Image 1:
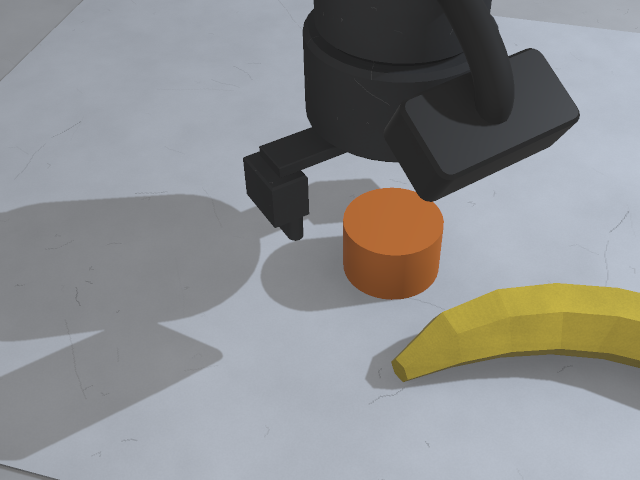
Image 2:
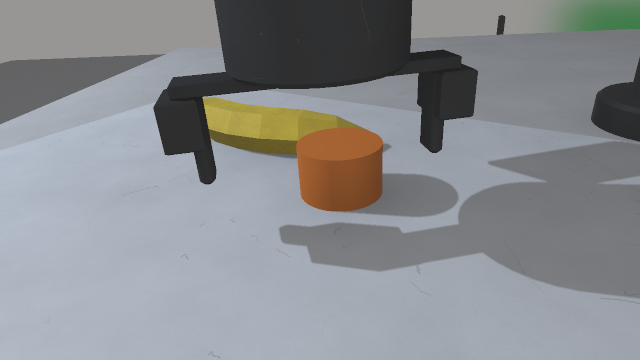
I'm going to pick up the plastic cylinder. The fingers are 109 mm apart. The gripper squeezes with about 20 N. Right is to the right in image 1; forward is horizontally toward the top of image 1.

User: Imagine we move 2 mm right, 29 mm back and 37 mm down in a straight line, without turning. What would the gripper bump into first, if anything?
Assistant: The table
